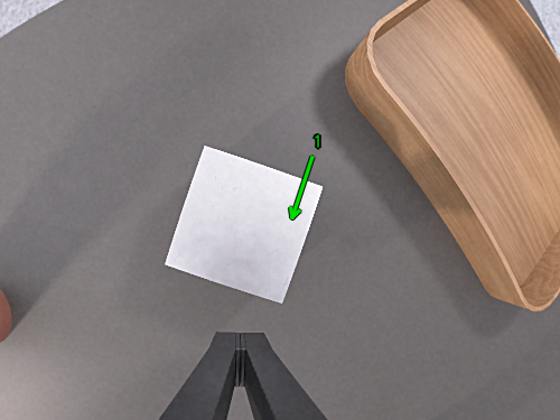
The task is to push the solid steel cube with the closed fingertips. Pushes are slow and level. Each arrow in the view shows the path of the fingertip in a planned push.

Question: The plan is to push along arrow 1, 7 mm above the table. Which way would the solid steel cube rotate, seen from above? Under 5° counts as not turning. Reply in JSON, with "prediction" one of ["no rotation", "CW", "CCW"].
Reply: {"prediction": "CW"}
